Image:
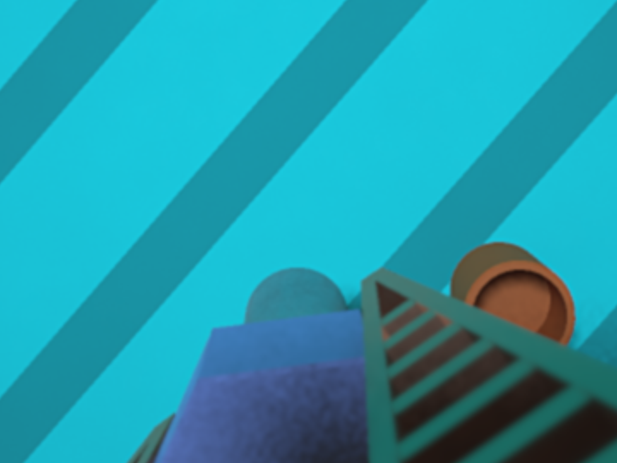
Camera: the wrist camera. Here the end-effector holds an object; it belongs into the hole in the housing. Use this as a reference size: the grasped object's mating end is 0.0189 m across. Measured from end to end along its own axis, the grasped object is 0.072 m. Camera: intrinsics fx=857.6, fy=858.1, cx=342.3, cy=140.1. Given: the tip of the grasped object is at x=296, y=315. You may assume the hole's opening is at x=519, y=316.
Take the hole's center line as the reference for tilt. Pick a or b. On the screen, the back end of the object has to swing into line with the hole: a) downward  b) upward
b

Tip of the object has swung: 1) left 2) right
1

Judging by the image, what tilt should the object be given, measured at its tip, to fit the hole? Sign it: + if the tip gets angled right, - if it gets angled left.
4°

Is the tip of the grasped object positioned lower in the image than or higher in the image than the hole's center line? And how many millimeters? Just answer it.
3.9 mm higher

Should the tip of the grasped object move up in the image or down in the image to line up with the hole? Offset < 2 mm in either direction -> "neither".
Down

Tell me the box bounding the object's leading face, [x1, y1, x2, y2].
[256, 275, 336, 354]

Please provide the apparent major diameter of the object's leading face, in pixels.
80

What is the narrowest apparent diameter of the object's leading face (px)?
78

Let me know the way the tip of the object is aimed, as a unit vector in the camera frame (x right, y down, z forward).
[-0.06, -0.08, 0.99]

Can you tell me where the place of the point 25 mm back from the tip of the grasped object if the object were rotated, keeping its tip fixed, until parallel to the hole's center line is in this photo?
x=286, y=353

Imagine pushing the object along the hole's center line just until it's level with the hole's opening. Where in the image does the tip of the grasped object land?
x=301, y=297
